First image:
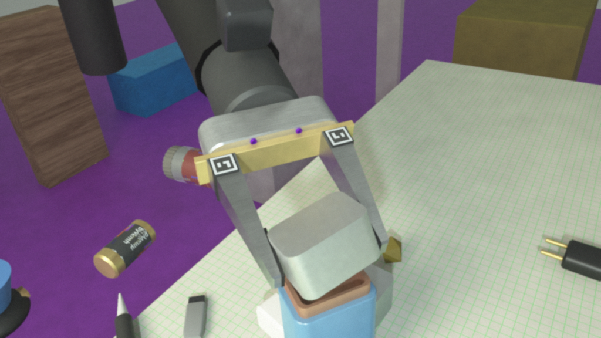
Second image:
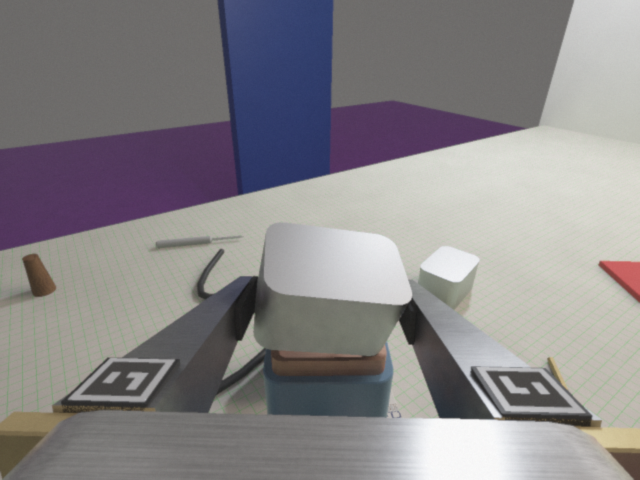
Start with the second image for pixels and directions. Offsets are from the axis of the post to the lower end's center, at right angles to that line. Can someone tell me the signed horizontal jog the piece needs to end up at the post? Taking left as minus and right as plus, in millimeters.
+4.4 mm
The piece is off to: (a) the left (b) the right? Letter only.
a
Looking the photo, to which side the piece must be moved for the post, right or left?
Right
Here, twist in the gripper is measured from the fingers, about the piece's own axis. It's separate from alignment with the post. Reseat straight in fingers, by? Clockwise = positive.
+6°
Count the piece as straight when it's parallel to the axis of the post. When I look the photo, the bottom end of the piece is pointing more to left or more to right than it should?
left
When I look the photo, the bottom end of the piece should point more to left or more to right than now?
right
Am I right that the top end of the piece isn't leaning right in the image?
No
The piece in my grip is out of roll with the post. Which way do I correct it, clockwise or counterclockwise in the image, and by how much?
Clockwise, by 5°.
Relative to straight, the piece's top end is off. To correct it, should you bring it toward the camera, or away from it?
away
